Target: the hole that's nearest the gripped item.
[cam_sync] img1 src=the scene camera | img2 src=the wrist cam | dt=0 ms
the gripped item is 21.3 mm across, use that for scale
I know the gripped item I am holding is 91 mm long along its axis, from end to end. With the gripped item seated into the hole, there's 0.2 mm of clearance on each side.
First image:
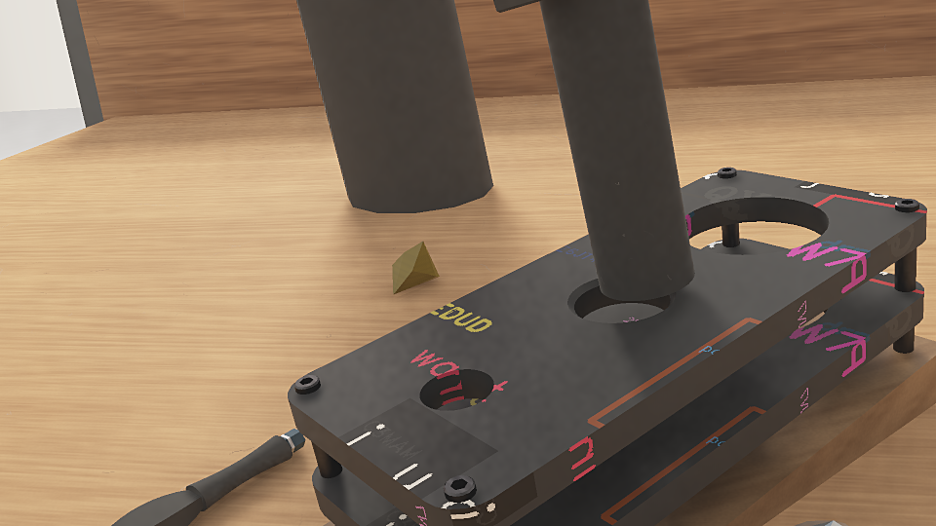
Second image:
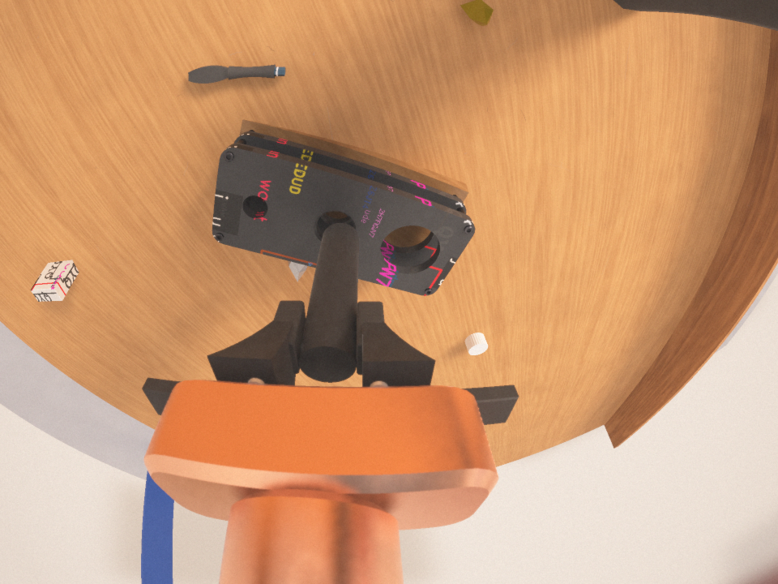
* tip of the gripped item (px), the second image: (340, 239)
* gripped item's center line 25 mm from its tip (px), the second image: (337, 263)
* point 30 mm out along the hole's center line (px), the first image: (607, 173)
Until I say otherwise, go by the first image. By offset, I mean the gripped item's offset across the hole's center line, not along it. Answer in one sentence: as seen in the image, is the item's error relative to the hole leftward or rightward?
Its error is rightward.
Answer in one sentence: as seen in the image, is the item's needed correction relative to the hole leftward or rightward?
Its needed correction is leftward.
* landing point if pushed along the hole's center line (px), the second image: (341, 236)
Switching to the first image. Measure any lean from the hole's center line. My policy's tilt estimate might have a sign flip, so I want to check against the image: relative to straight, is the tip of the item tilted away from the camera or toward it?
The tip is tilted toward the camera.
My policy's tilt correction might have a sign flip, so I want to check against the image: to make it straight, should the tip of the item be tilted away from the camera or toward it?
The tip should be tilted away from the camera.
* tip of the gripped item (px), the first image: (646, 279)
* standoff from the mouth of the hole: 3.3 mm
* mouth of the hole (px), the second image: (334, 228)
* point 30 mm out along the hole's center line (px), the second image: (330, 261)
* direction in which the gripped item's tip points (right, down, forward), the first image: [0.24, 0.91, 0.35]
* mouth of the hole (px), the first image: (621, 297)
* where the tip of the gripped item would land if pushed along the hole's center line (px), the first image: (648, 292)
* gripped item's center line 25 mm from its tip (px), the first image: (627, 175)
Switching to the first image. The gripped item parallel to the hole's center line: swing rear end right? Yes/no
yes
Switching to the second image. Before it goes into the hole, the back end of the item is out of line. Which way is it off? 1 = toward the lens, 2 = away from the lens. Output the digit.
1
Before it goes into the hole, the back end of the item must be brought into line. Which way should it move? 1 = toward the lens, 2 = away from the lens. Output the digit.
2
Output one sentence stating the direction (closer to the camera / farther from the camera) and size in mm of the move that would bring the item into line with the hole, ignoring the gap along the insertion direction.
Move it 4.6 mm closer to the camera.
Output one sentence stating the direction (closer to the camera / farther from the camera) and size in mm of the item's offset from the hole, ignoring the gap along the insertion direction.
The item is 4.6 mm farther from the camera.
